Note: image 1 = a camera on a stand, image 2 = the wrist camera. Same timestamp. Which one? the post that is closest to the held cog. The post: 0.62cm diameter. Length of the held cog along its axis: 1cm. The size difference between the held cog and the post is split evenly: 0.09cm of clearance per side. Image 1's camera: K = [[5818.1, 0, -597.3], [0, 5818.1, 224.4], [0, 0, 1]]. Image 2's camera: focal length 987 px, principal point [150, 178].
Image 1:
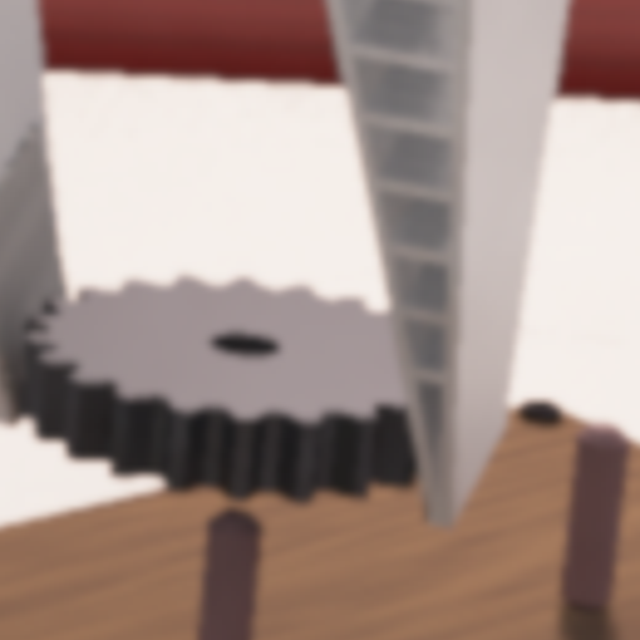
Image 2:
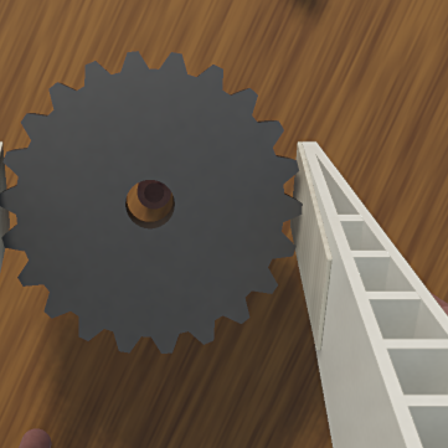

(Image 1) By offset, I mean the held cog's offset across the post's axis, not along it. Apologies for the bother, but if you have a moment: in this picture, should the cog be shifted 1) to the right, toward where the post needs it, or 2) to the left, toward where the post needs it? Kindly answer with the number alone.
1
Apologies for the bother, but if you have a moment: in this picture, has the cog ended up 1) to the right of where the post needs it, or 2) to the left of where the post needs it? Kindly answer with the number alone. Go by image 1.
2
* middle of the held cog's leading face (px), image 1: [238, 425]
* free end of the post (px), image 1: [236, 513]
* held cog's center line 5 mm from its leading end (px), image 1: [241, 383]
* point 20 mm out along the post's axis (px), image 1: [251, 345]
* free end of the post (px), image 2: [154, 192]
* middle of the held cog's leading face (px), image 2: [150, 198]
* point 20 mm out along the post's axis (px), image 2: [154, 203]
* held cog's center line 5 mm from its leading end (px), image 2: [150, 201]
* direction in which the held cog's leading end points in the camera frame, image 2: [0.00, -0.07, 1.00]
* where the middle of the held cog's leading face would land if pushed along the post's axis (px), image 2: [150, 193]
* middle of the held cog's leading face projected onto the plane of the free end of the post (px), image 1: [230, 512]
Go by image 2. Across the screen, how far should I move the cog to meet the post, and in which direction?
0.7 mm to the right
